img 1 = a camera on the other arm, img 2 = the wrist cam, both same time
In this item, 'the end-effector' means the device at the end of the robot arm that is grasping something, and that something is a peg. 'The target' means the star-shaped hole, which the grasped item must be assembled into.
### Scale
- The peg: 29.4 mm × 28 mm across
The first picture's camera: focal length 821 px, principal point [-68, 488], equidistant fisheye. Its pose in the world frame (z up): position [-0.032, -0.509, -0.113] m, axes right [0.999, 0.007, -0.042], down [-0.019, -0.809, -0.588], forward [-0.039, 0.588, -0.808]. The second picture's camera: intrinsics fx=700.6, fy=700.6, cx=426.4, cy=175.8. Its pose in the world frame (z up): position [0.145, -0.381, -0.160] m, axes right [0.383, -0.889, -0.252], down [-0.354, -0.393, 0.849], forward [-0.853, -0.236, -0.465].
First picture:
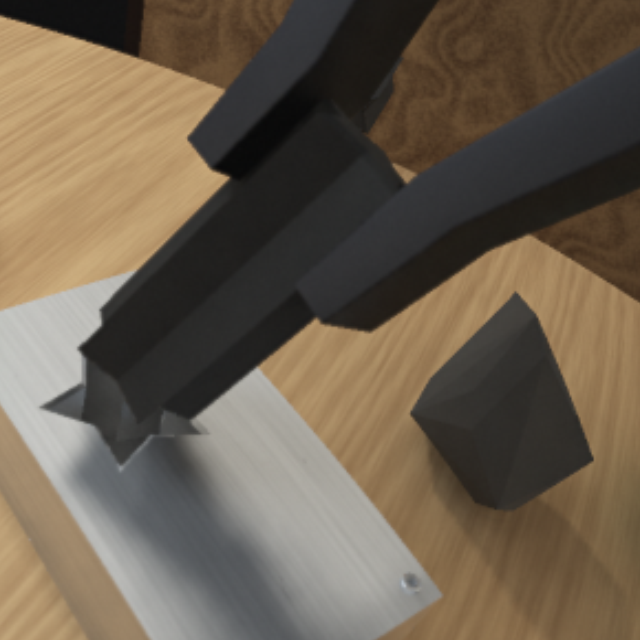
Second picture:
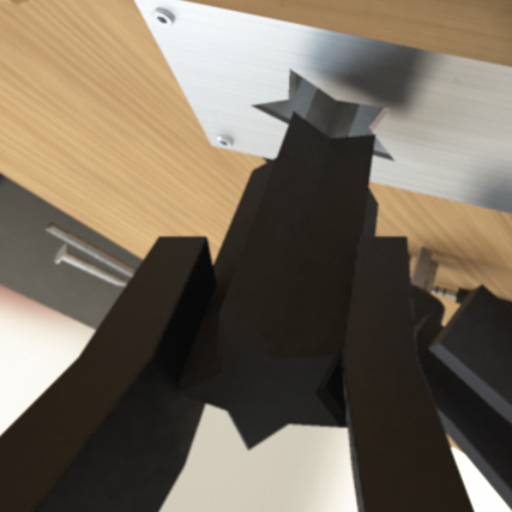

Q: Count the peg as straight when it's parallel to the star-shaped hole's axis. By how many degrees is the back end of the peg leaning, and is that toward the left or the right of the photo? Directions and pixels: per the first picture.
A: 31°, toward the right.
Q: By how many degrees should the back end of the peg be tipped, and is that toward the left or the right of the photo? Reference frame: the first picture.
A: 31°, toward the left.
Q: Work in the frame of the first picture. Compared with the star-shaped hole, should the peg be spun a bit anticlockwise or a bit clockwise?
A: clockwise
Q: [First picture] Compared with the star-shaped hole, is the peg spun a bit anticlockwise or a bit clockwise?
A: anticlockwise
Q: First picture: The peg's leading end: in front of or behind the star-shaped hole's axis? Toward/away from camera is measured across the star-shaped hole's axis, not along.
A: In front
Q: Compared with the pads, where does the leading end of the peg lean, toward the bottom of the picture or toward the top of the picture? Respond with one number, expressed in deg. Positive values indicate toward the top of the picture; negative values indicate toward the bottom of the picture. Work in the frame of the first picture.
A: 0
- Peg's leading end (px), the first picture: [131, 373]
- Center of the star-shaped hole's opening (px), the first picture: [127, 400]
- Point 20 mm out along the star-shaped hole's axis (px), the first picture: [141, 330]
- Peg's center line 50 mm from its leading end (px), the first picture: [314, 206]
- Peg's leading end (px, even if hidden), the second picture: [322, 167]
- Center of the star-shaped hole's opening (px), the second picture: [328, 122]
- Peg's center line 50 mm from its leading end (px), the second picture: [283, 322]
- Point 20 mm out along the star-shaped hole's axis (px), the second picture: [298, 197]
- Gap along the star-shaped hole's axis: 11 mm
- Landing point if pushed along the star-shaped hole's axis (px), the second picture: [336, 128]
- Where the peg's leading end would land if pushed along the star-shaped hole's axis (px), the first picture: [124, 409]
